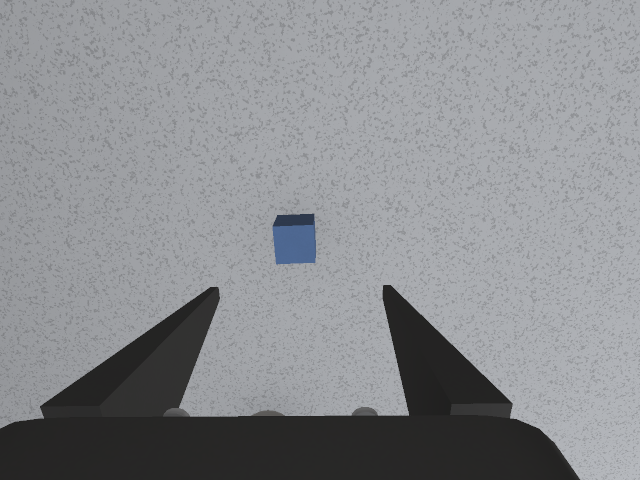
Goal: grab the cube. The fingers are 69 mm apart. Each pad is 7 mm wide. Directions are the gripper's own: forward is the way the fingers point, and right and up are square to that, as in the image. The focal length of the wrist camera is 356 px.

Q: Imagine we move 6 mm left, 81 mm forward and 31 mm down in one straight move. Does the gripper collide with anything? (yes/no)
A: yes

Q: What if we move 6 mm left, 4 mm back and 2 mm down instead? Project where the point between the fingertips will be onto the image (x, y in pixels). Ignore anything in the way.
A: (285, 300)

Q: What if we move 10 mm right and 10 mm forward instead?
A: (323, 280)
